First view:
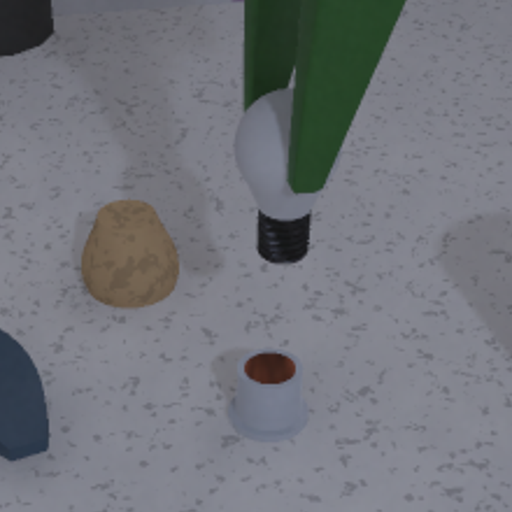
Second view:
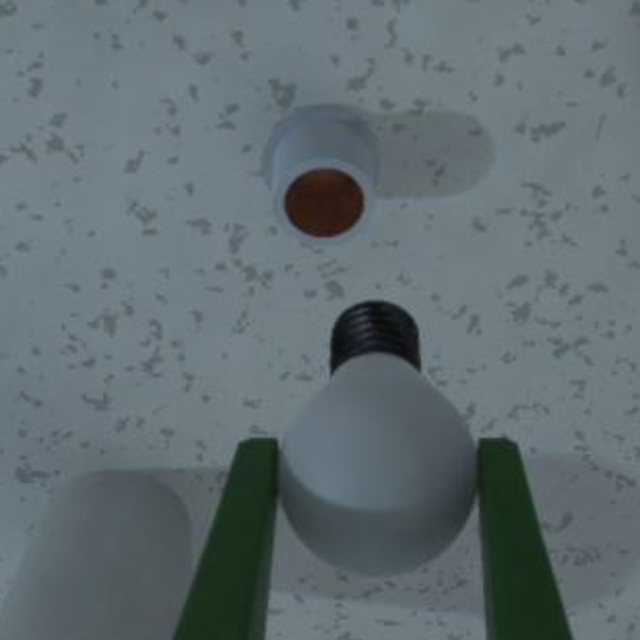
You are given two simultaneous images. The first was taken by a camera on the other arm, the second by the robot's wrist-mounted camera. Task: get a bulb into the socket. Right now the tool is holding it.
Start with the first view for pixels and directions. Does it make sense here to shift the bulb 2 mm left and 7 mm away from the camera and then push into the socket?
No. That move goes the wrong way. Swing the bulb's tail end 3 degrees away from the camera, pivoting on its leading end. Move the bulb 2 mm left and 7 mm toward the camera. Then push it straight in.
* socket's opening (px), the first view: (270, 368)
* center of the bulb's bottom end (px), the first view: (282, 250)
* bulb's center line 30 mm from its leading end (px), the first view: (288, 128)
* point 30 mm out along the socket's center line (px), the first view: (273, 260)
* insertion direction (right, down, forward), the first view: [0.01, 0.70, 0.71]
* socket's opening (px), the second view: (324, 203)
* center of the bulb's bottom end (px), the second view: (374, 334)
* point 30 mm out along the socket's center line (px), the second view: (331, 318)
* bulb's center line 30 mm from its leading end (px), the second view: (378, 498)
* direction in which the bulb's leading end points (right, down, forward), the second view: [-0.04, -0.49, 0.87]
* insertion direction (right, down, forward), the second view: [-0.09, -0.50, 0.86]
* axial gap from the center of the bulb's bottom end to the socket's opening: 28 mm
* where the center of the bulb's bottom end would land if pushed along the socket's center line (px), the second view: (361, 224)
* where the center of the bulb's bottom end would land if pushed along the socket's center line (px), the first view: (278, 351)
